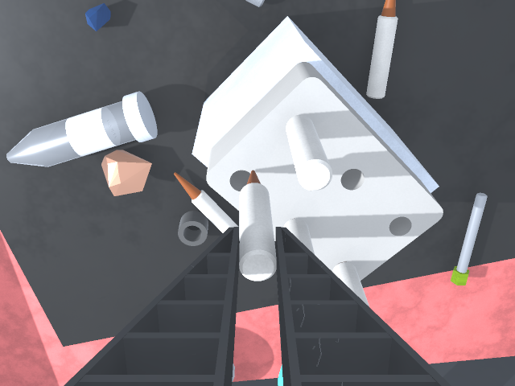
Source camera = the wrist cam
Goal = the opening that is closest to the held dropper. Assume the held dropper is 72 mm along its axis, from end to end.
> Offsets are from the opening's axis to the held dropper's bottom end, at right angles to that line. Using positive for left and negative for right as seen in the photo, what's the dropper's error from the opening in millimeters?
-5 mm
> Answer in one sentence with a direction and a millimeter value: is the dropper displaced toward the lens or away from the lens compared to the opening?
It is displaced 5 mm toward the lens.
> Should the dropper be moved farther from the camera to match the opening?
Yes
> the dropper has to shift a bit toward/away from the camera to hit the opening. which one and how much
away, 5 mm
